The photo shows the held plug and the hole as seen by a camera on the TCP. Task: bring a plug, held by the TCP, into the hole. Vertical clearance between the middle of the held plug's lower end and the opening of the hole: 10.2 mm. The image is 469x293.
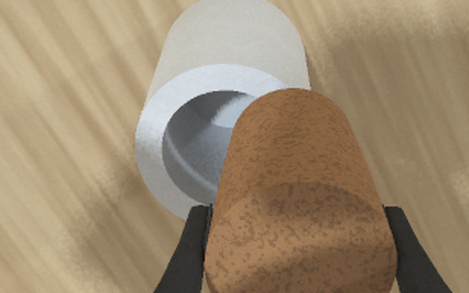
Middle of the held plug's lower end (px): (292, 146)
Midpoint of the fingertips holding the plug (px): (296, 213)
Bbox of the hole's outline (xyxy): [162, 90, 292, 208]
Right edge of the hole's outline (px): (292, 152)
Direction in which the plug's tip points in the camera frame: [-0.01, -0.49, 0.87]
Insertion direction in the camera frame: [-0.02, -0.50, 0.87]
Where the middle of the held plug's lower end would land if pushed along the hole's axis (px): (290, 126)
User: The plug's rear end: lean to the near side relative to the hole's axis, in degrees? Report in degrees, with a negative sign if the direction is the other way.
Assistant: 1
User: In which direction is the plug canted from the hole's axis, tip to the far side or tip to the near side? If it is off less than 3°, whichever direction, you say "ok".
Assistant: ok
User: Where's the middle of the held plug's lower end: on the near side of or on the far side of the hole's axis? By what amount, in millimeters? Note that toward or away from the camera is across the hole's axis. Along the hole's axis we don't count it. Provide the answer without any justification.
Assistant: 6 mm to the near side
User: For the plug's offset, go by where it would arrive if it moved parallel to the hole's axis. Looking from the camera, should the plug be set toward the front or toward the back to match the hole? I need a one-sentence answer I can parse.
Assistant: It should be set toward the back.
